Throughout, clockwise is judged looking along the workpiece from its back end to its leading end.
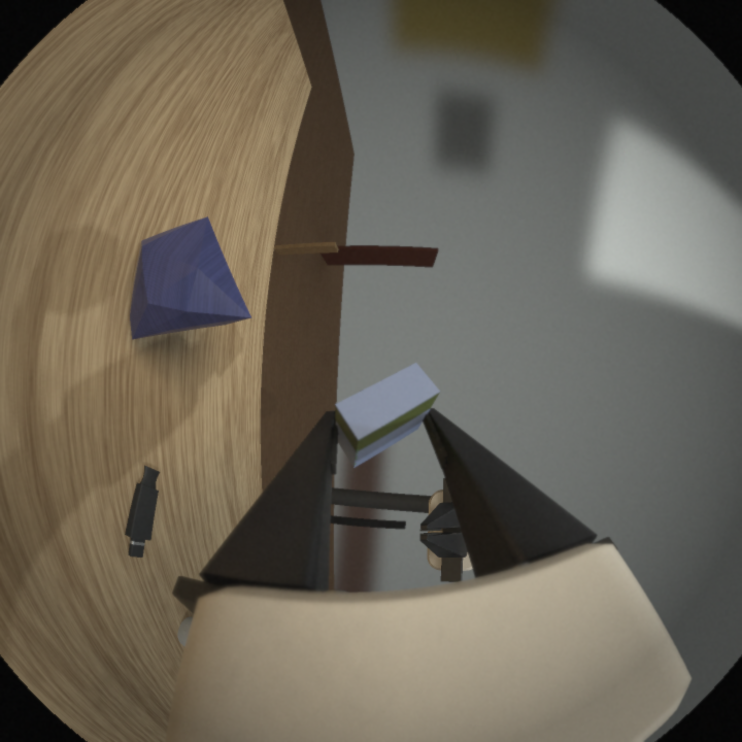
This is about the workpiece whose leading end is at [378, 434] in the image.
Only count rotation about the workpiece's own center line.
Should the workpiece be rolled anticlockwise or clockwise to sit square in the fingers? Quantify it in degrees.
clockwise, 30 deg
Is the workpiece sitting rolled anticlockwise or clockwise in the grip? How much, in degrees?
anticlockwise, 30 deg
